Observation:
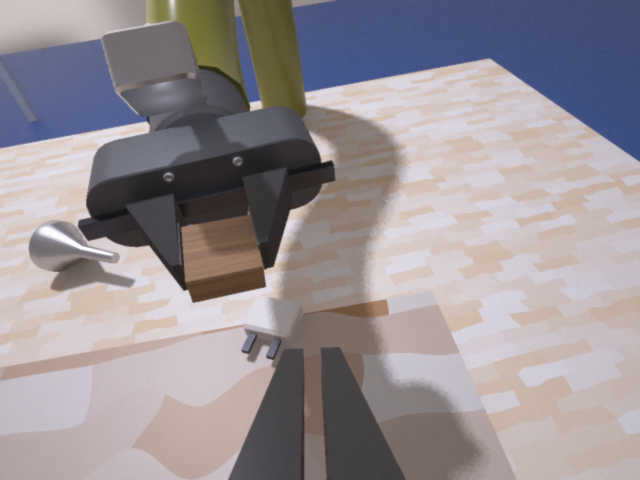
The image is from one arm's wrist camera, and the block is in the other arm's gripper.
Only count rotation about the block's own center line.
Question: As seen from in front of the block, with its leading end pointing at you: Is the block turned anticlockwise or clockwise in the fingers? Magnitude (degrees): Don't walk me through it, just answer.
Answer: clockwise, 5 deg
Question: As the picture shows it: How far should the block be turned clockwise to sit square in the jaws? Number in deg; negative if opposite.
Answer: -5
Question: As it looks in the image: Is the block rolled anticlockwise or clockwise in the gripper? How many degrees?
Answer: clockwise, 5 deg
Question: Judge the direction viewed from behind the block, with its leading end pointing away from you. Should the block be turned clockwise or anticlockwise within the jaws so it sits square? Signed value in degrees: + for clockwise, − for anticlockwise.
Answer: +5
